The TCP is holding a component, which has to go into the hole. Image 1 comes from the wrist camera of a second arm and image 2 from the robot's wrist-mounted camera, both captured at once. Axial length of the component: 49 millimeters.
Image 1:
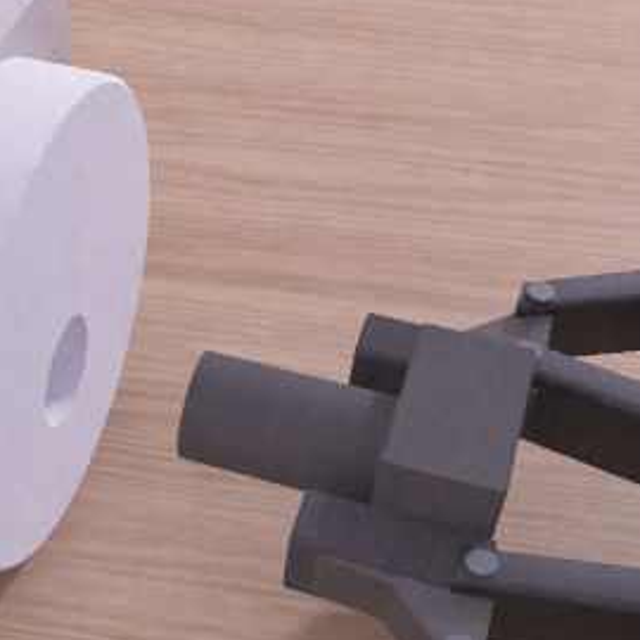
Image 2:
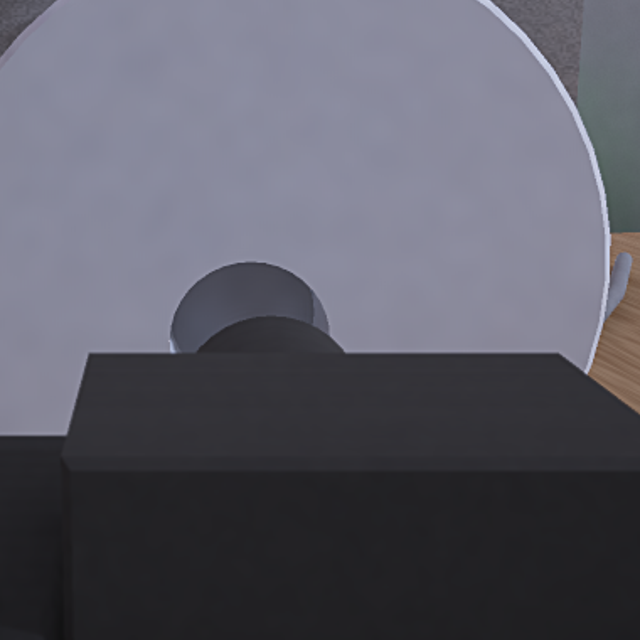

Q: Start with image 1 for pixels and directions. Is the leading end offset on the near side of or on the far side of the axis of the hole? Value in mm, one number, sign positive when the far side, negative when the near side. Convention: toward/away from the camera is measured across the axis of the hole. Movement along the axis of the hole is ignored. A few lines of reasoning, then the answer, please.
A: Image 1: leading end at (194, 404), hole at (67, 370)
Image 2: leading end at (269, 405), hole at (249, 340)
Let g be the gap along the axis, d the offset away from image 1's camera, and s the offset downward in image 1
s ≈ 0.1 mm
In image 1 it looks 21.2 mm out along the axis: 0.96 g + 0.28 d = 21.2
In image 2 it looks 6.5 mm out along the axis: 0.28 g + 0.87 d + 0.41 s = 6.5
Solving: g = 22.0 mm, d = 0.3 mm
Answer: 0.3
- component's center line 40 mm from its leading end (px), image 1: (442, 468)
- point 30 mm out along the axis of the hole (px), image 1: (242, 415)
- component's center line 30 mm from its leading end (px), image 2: (313, 556)
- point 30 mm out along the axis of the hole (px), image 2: (277, 432)
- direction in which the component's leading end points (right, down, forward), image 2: [0.00, -0.17, 0.98]
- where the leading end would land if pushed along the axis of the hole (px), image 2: (250, 342)
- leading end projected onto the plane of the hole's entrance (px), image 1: (67, 371)
